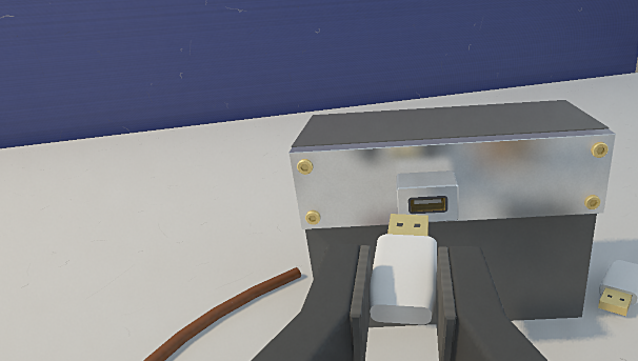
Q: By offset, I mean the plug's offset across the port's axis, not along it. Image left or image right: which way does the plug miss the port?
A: Image left
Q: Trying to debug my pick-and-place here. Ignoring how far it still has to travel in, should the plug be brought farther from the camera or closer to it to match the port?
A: Farther
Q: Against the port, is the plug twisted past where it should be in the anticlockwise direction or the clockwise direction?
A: clockwise
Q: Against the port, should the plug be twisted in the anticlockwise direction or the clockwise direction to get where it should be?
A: anticlockwise
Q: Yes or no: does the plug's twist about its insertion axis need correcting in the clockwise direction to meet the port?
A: No
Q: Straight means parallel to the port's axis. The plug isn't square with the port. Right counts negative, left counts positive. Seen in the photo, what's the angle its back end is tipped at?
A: 6°
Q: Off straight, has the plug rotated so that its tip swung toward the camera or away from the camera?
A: Toward the camera
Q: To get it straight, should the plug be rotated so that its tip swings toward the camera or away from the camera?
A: Away from the camera
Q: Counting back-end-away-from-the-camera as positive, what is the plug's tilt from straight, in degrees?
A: 10 degrees
